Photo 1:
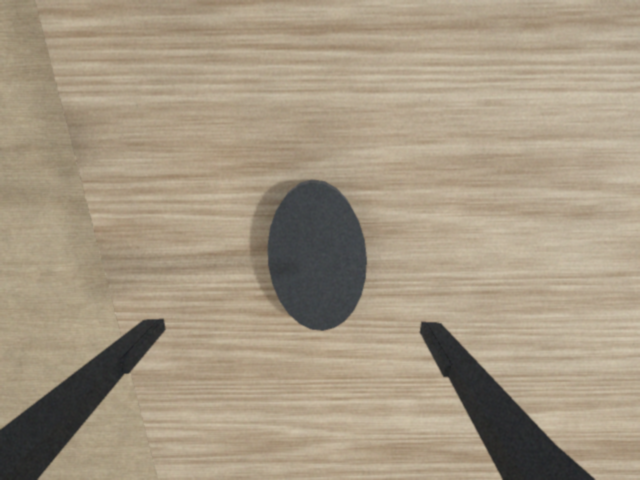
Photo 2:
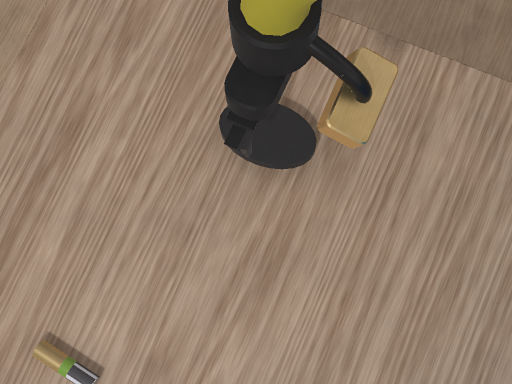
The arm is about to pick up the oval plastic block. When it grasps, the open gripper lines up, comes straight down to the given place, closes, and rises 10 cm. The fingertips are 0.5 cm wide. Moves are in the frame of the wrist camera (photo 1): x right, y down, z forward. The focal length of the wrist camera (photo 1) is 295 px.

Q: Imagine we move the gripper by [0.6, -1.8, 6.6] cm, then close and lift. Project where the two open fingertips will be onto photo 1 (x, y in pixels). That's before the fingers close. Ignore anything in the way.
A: [231, 265] and [394, 267]

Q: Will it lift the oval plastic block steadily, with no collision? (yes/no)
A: no

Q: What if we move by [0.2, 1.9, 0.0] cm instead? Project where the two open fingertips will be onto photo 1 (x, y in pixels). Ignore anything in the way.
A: [170, 372] and [424, 374]

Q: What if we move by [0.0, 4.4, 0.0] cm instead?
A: [165, 433] and [419, 436]

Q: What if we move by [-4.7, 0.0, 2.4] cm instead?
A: [94, 309] and [306, 312]
